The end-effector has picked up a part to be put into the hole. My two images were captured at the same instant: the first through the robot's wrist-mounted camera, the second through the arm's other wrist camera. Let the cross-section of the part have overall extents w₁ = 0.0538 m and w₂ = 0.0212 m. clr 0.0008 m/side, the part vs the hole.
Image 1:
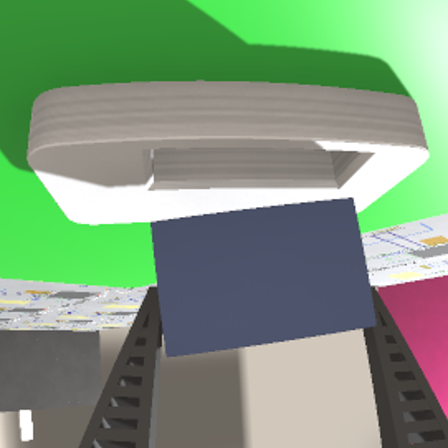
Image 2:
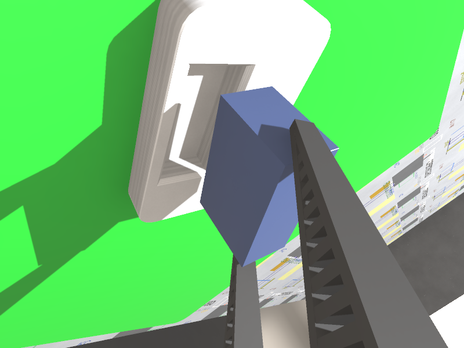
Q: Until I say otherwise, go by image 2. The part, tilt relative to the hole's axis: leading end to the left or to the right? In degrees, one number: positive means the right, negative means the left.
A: -3

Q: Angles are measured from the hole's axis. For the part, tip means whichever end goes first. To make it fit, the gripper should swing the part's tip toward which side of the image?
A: Right

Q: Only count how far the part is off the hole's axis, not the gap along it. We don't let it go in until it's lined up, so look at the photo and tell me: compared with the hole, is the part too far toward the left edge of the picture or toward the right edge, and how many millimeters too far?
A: Toward the right edge, 5.8 mm

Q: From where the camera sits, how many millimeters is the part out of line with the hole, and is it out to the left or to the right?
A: 5.8 mm, to the right

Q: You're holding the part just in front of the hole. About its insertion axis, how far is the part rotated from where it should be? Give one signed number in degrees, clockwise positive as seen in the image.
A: -6°

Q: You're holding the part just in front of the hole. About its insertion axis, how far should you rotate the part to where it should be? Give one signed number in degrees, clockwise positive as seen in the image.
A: +6°

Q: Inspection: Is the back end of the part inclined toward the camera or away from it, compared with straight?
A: The back end is inclined 3° toward the camera.

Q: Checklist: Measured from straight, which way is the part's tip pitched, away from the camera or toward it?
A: The tip is pitched 3° away from the camera.

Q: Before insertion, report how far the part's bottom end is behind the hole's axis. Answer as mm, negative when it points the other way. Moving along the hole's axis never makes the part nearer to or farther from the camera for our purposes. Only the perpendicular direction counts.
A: +5.8

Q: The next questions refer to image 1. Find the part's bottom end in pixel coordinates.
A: (251, 219)

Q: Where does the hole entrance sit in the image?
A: (255, 170)

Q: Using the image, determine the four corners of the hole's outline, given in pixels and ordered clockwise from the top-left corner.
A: (150, 152), (366, 155), (336, 186), (153, 187)

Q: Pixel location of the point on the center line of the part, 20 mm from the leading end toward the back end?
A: (262, 289)

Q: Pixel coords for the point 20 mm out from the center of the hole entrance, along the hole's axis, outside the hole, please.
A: (262, 241)

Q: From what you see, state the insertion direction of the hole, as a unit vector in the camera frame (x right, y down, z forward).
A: [-0.06, -0.99, 0.16]

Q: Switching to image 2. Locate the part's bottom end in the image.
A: (231, 149)

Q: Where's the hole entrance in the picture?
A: (201, 131)

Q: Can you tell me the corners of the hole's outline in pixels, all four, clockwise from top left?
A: (192, 69), (249, 69), (207, 173), (162, 182)

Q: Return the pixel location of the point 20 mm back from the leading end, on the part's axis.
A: (260, 185)

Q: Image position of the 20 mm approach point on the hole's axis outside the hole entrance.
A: (225, 167)

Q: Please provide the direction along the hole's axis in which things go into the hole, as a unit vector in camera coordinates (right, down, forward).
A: [-0.48, -0.73, 0.49]

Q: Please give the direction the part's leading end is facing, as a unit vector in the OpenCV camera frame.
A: [-0.51, -0.67, 0.53]

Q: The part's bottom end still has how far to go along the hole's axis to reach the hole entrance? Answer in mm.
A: 11.4 mm

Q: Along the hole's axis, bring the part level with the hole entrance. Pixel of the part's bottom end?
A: (218, 130)

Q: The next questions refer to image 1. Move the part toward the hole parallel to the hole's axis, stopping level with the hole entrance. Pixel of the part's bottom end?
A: (248, 181)

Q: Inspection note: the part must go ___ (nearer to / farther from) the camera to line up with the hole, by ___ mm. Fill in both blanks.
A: Nearer to, 7.8 mm

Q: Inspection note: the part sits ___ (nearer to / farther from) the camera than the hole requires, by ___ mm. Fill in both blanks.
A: Farther from, 7.8 mm
